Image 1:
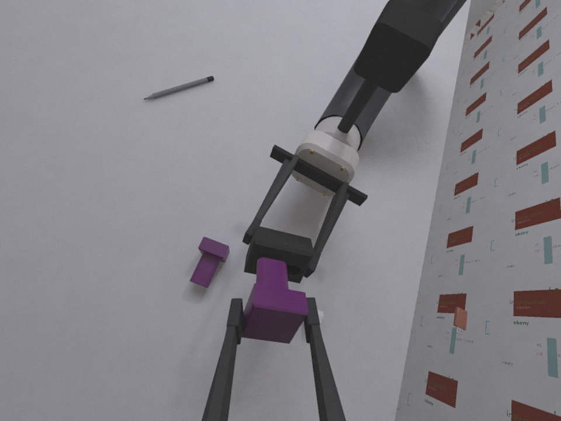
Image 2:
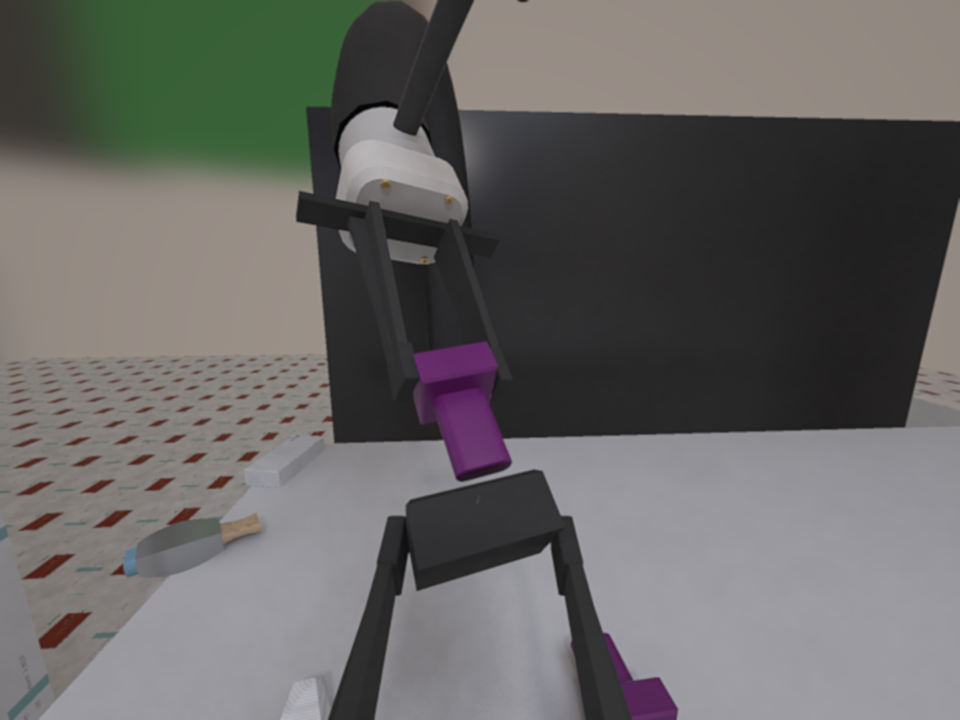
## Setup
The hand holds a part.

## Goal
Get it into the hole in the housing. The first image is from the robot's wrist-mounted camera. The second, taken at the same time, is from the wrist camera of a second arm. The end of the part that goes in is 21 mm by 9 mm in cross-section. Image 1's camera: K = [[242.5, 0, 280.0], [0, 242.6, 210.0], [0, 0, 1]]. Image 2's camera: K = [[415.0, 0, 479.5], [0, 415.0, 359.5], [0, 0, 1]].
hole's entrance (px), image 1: [286, 270]
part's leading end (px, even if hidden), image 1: [271, 263]
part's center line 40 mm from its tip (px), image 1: [272, 315]
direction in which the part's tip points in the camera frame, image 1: [-0.04, -0.53, 0.84]
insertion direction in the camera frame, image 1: [-0.03, -0.49, 0.87]
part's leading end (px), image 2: [484, 471]
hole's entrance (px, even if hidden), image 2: [448, 507]
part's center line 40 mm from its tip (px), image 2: [452, 382]
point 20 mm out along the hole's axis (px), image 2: [435, 455]
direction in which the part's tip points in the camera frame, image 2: [0.32, 0.74, -0.59]
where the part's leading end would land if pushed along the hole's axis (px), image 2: [490, 488]
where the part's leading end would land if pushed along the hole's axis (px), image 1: [271, 257]

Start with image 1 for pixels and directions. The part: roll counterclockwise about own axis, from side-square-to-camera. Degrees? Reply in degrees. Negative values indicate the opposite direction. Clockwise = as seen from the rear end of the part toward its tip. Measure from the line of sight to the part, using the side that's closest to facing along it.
-18

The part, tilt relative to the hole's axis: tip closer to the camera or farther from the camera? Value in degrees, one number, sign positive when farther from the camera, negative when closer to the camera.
-3

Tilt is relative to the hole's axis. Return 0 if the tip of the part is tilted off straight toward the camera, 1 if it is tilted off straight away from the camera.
0

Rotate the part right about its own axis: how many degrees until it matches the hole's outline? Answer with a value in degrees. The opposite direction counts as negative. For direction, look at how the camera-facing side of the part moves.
0

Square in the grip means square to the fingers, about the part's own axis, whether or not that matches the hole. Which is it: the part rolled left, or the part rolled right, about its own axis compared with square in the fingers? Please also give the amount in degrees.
right, 17°

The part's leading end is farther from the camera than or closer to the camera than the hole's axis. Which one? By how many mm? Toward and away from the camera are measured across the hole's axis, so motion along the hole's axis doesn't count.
closer, 13 mm

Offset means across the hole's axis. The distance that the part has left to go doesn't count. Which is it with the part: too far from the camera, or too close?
Too close to the camera, 13 mm.

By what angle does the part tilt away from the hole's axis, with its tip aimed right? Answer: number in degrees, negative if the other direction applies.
-1

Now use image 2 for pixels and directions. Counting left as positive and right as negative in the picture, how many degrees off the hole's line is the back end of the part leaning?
2°

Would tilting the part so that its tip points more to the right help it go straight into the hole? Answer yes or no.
no
